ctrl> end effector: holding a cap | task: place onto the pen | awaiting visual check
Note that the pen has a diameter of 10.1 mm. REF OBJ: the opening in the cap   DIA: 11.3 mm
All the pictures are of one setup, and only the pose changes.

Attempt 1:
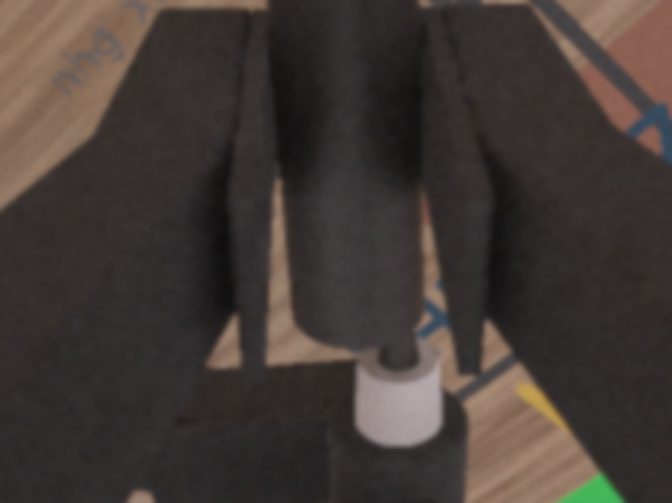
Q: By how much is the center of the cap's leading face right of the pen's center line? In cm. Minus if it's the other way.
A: -0.4
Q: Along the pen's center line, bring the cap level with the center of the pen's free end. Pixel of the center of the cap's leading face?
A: (358, 329)
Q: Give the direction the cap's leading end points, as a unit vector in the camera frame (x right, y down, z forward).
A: [0.02, 0.93, 0.36]

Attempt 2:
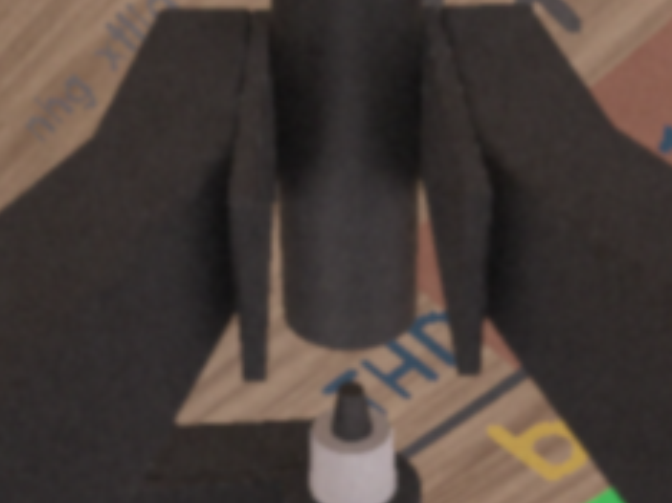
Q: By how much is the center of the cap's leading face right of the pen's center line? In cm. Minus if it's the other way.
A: 0.0
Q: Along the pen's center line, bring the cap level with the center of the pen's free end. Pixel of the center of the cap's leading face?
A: (351, 388)
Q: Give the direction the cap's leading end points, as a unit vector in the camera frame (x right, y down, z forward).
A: [-0.02, 0.94, 0.35]

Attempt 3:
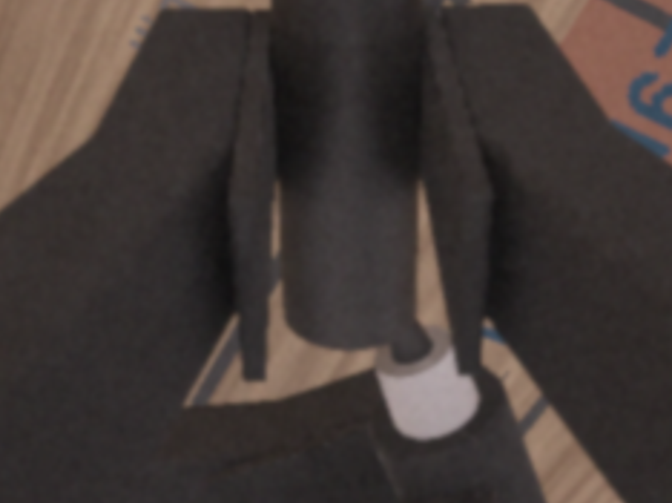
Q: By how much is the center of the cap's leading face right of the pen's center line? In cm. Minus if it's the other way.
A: -0.5
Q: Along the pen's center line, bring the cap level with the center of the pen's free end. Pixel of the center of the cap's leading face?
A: (356, 328)
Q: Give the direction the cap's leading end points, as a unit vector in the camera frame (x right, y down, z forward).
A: [-0.02, 0.94, 0.35]

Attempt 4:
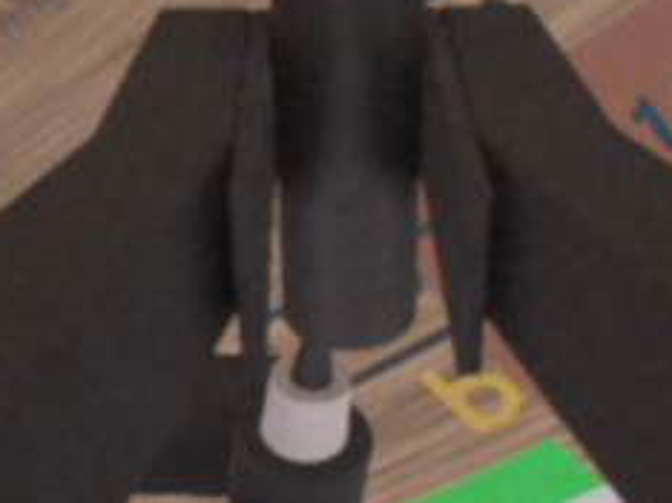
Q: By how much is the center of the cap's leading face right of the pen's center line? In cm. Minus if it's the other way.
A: 0.3
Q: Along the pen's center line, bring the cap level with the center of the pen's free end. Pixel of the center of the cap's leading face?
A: (344, 347)
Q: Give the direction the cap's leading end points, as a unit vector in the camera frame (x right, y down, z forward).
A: [-0.02, 0.94, 0.35]

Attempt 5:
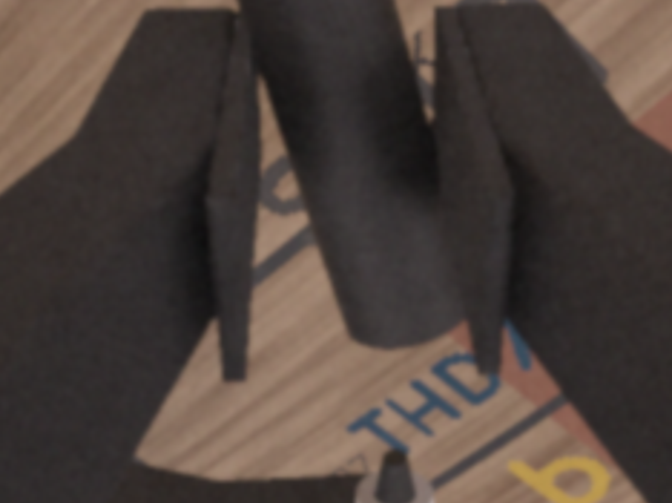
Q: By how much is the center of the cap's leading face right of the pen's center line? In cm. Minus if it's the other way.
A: 0.2
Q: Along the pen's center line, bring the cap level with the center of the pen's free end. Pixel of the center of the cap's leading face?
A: (408, 456)
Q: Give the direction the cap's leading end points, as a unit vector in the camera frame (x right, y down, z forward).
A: [0.26, 0.93, 0.27]

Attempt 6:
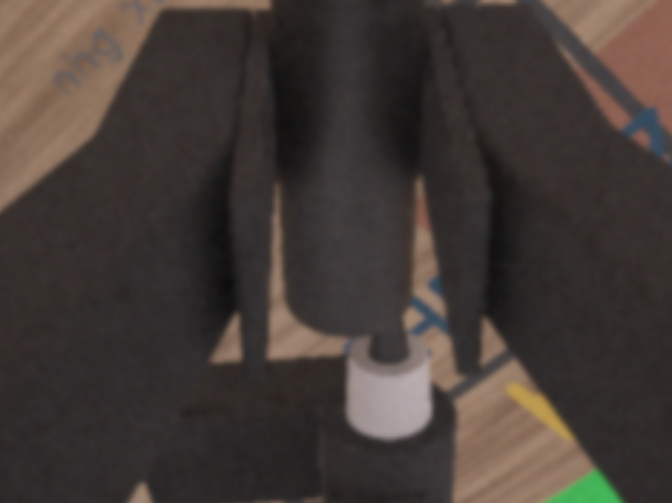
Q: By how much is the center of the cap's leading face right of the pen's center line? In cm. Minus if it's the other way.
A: -0.5
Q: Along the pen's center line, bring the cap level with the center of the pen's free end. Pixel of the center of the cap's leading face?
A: (348, 318)
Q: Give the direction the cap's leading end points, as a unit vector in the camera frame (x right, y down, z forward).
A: [-0.03, 0.86, 0.51]

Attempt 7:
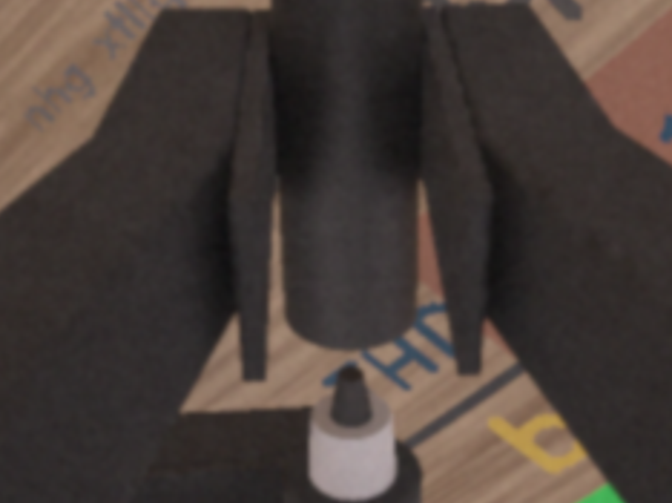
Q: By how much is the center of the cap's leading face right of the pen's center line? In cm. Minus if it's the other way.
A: 0.0
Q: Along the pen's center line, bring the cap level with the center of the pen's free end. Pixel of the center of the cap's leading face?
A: (351, 374)
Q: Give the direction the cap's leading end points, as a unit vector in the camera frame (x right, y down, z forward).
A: [-0.01, 0.94, 0.35]

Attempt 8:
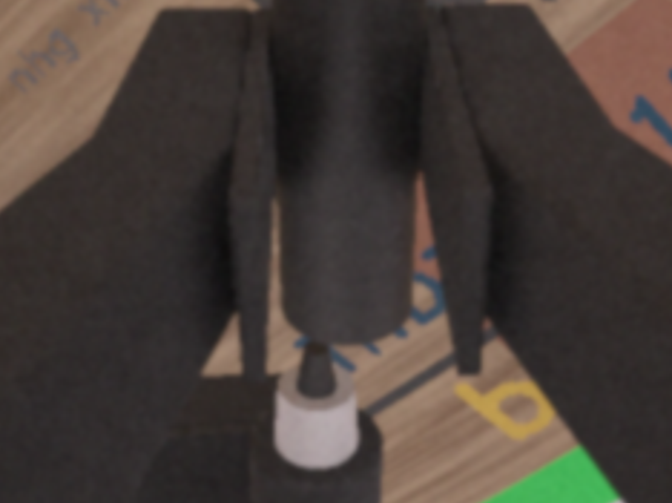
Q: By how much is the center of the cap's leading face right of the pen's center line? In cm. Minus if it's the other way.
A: 0.3
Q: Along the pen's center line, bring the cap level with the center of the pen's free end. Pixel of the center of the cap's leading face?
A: (345, 367)
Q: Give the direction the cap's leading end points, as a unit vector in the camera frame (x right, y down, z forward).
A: [-0.03, 0.91, 0.42]
